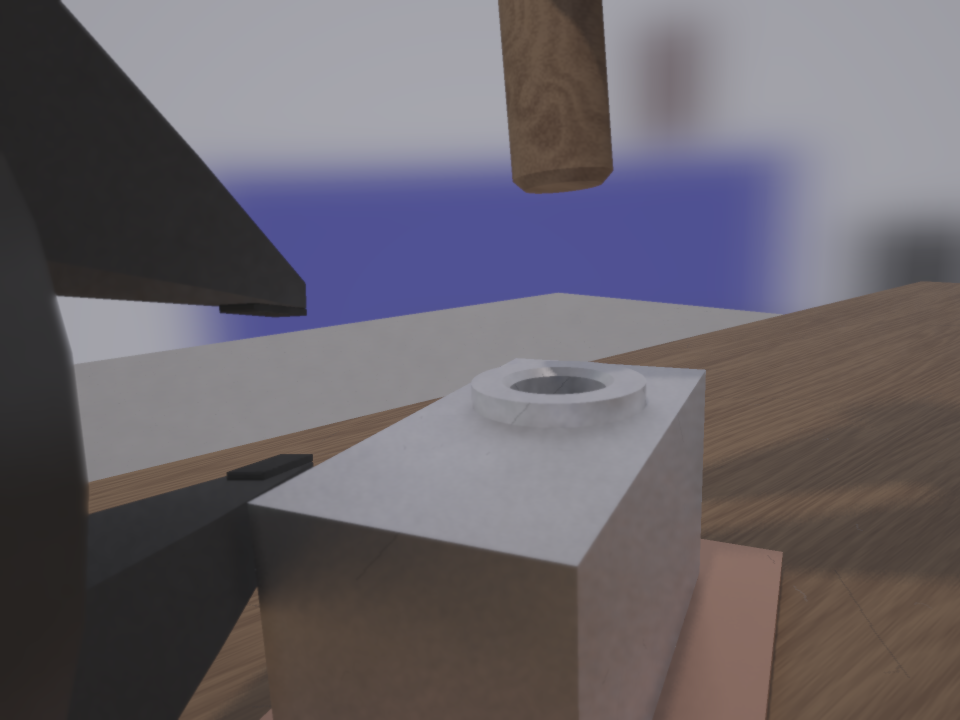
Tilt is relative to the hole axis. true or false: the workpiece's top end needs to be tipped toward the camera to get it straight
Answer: true

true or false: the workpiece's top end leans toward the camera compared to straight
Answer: false

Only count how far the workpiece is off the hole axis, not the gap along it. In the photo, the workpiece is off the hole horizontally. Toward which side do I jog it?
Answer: The left side

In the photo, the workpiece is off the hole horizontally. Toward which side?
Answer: The right side

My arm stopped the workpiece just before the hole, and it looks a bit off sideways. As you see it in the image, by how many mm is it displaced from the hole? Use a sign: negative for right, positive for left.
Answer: -1.6 mm

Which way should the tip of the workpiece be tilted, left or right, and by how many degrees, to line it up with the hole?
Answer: Left, 3 degrees

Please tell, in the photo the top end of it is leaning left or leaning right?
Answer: left
